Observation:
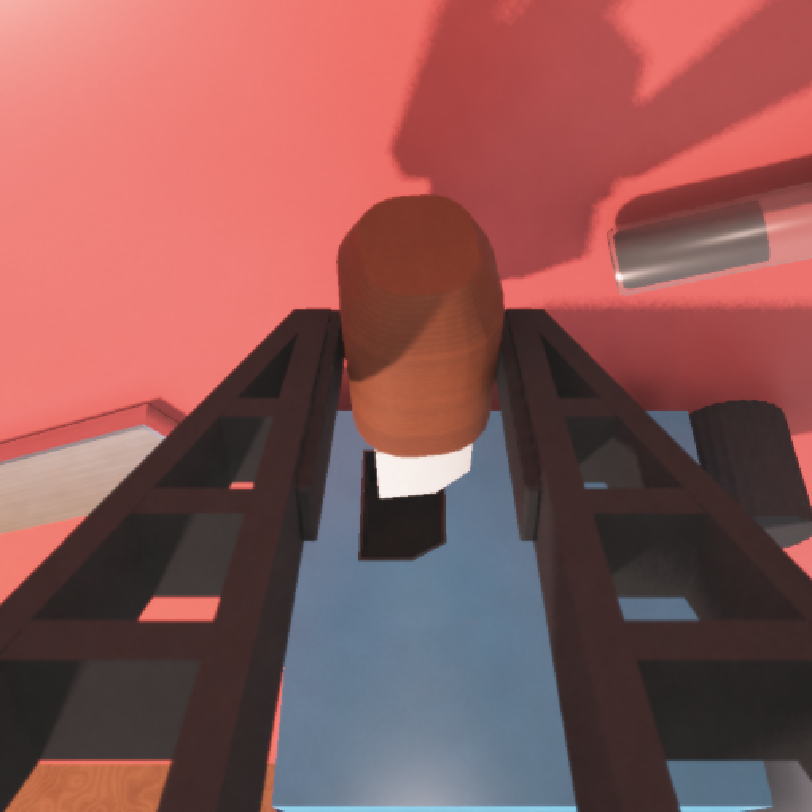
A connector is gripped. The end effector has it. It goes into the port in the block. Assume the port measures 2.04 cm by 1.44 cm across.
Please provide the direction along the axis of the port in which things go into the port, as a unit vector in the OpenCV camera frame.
[0.00, 0.55, 0.83]

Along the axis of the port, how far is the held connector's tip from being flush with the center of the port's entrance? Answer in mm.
25.9 mm

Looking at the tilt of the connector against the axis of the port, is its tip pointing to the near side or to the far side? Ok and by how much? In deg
4° to the near side

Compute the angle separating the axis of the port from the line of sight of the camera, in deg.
22

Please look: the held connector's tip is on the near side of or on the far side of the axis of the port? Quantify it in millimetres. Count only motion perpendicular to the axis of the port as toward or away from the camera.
0.5 mm to the far side

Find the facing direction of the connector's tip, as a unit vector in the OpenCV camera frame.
[0.00, 0.60, 0.80]

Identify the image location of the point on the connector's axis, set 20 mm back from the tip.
(418, 361)

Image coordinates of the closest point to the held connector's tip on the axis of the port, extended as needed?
(400, 439)

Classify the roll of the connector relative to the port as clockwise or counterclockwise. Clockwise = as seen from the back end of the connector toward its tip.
Counterclockwise

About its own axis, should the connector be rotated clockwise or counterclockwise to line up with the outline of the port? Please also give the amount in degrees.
7° clockwise

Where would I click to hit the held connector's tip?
(418, 436)

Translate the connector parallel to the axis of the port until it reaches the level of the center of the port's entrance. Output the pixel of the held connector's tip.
(418, 500)
